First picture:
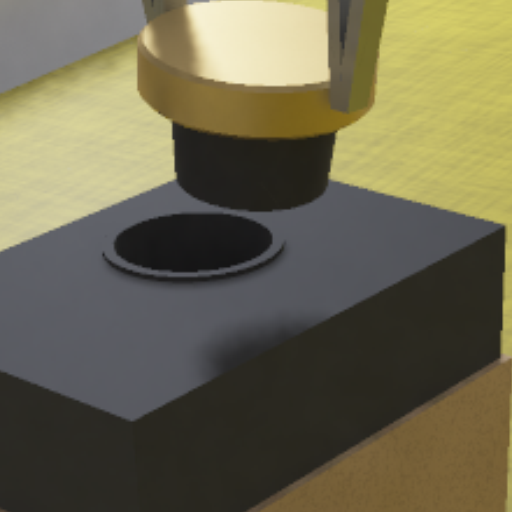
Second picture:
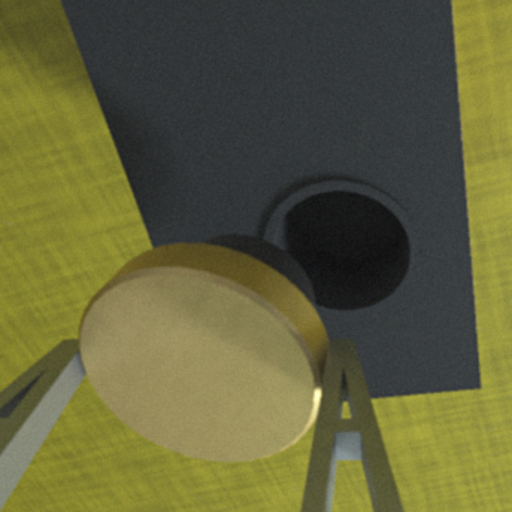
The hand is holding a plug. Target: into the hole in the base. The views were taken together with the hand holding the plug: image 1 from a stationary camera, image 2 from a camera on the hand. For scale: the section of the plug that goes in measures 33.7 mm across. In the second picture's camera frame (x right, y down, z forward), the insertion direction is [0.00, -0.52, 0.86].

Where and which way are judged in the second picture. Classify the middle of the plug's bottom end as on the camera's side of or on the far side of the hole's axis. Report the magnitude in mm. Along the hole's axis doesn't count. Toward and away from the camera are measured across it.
Far side, 6 mm
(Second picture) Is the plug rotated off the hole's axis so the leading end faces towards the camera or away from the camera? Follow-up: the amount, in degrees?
Towards, 2°
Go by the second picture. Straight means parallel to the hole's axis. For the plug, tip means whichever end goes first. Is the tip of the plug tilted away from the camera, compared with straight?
No
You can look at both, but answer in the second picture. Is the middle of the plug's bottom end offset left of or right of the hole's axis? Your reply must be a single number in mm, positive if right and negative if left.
-19
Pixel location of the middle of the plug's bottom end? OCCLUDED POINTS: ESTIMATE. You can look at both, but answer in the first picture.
x=251, y=177
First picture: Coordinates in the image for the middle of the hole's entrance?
x=193, y=241
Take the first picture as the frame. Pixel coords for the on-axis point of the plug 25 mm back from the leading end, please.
x=257, y=58
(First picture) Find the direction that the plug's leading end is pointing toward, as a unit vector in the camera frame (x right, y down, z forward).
[-0.06, 0.80, 0.60]
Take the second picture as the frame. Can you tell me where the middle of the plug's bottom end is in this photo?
x=247, y=295
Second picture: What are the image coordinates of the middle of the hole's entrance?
x=342, y=253
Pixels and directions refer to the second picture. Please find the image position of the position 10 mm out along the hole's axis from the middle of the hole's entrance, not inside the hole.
x=338, y=274
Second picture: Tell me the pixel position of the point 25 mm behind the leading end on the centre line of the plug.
x=204, y=365
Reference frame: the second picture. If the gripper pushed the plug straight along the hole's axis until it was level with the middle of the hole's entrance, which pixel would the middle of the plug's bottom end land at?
x=262, y=254
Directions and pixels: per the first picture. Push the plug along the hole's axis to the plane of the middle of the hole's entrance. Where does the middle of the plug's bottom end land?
x=255, y=265
